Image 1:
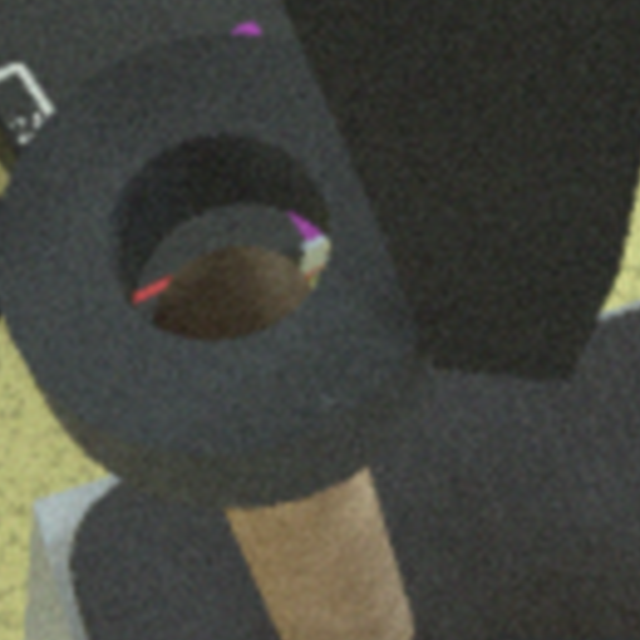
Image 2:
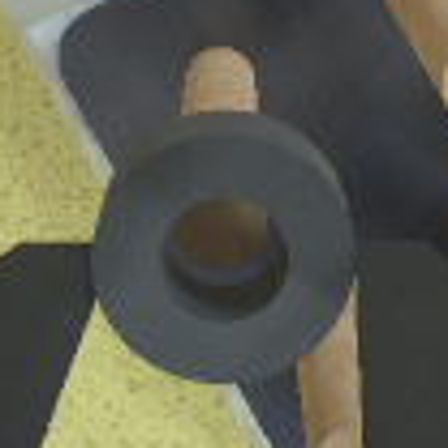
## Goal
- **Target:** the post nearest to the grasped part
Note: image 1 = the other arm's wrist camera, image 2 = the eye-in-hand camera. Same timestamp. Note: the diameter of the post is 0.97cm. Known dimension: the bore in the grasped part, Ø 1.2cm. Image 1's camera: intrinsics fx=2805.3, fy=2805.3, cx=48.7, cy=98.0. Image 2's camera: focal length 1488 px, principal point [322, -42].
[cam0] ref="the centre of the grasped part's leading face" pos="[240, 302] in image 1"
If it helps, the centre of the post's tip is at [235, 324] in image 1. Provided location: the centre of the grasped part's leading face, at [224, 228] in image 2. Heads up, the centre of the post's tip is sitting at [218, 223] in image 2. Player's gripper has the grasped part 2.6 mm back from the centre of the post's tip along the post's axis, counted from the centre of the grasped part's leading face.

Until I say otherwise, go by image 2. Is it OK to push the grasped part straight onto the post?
Yes. It's lined up and straight, so push it straight on.
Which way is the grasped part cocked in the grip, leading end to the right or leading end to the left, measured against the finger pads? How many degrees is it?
left, 4°
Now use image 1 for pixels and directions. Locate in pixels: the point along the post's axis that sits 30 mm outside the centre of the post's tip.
[146, 81]
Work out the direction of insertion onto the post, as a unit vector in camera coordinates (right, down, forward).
[0.20, 0.45, 0.87]
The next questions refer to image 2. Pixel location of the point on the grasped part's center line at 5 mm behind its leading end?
[224, 245]
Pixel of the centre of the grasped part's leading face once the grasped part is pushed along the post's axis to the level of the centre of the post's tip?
[224, 219]
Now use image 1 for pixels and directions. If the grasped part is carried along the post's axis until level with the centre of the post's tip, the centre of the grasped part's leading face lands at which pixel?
[247, 319]
